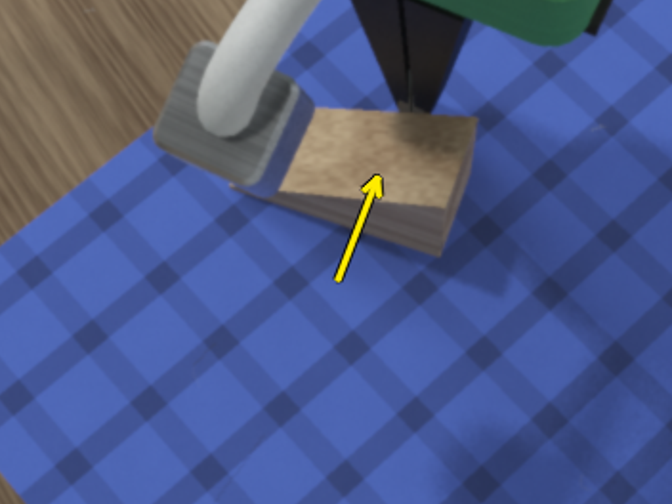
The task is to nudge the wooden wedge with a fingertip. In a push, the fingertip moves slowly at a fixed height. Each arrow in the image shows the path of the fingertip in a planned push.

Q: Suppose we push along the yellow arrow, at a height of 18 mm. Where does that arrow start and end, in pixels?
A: From (338, 279) to (377, 178)

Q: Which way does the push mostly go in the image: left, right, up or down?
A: up

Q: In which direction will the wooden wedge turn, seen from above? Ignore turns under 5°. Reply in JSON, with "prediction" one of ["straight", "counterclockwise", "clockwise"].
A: {"prediction": "straight"}
